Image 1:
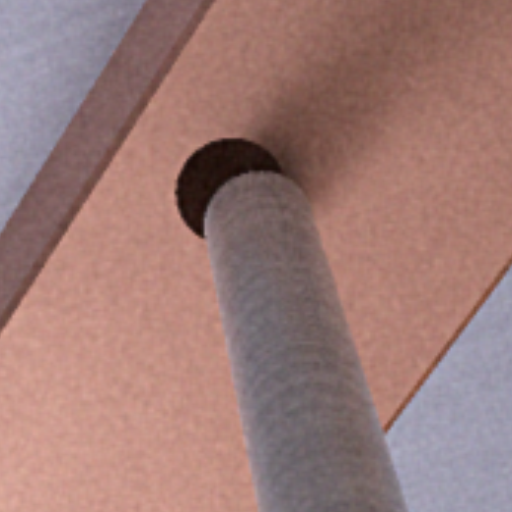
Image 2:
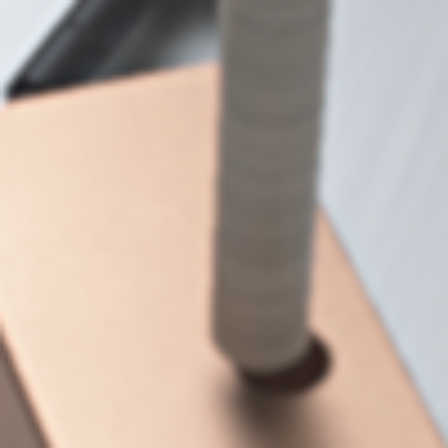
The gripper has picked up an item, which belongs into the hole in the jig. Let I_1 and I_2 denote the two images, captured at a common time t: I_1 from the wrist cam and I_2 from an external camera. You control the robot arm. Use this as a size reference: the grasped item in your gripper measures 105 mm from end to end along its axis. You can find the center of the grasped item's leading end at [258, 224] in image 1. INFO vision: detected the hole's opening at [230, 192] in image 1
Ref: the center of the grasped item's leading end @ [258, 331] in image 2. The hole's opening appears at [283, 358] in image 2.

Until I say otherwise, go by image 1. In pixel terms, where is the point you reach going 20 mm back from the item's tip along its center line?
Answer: [282, 318]

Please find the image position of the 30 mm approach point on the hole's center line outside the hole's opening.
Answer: [236, 331]

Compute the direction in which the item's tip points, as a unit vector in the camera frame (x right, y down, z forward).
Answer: [0.00, -0.51, 0.86]

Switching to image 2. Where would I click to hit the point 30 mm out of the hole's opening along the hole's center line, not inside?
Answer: [315, 78]

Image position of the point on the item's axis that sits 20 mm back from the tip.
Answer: [268, 154]

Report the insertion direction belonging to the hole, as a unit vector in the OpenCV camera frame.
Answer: [0.01, 0.64, 0.77]

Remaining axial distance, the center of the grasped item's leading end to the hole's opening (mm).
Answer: 3.9 mm

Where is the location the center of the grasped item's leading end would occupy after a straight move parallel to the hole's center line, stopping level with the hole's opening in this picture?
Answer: [255, 365]

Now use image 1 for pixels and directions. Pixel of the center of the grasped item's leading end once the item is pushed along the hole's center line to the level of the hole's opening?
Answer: [257, 209]

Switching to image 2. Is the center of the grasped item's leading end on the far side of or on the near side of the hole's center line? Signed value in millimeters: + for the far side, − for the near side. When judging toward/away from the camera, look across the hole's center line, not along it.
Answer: -1.0

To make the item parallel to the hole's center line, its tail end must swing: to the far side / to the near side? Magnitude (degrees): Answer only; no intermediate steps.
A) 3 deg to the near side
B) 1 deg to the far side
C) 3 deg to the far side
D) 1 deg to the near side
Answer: C

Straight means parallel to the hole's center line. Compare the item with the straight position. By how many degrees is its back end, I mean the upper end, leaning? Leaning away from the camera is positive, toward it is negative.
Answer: -3°
